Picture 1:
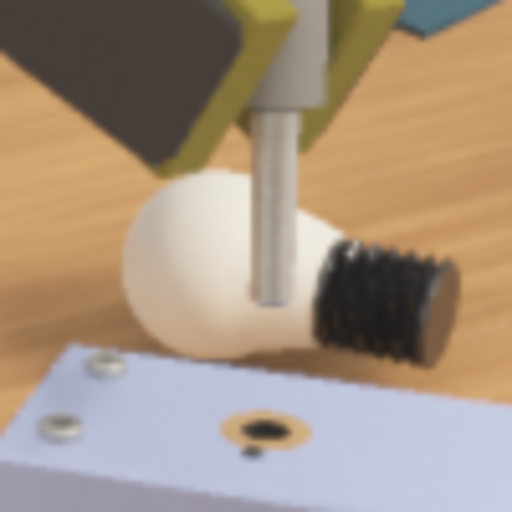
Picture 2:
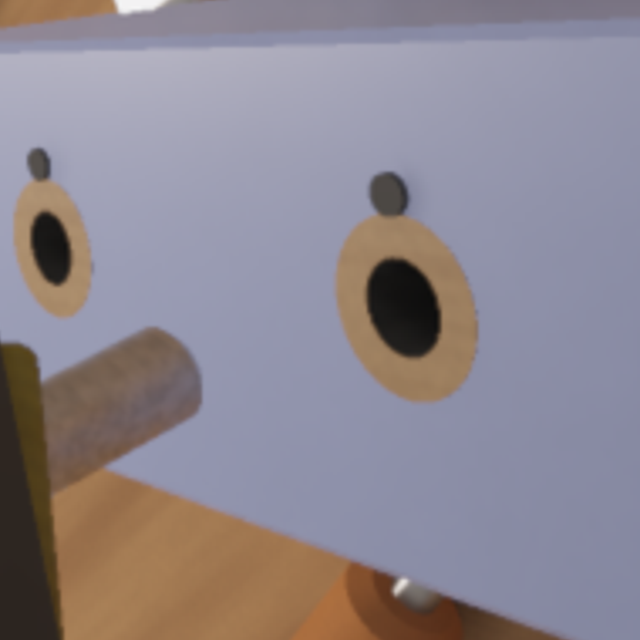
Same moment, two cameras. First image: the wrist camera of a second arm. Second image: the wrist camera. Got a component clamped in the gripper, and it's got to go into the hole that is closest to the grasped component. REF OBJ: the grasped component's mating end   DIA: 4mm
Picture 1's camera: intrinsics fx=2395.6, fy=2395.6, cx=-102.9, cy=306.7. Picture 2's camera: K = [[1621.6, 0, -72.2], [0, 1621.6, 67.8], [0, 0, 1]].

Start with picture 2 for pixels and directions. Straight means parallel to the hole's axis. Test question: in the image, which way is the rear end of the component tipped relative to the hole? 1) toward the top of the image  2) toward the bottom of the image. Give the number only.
2
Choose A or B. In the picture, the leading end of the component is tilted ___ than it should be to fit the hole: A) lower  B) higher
B
